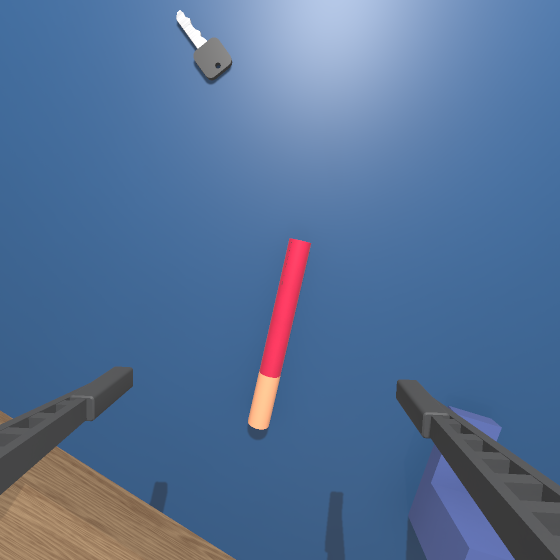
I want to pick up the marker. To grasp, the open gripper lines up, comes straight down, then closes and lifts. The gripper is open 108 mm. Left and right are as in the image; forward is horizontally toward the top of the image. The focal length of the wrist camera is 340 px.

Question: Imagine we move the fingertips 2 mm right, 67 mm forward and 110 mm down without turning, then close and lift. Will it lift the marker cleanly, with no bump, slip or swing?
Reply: No.

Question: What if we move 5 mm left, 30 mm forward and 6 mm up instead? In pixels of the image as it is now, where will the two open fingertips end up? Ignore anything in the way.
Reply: [111, 307] and [391, 318]

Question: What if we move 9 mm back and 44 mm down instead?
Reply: [171, 362] and [370, 371]

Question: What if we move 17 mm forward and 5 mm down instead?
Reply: [137, 333] and [394, 344]

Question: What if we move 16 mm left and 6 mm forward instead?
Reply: [95, 363] and [357, 374]
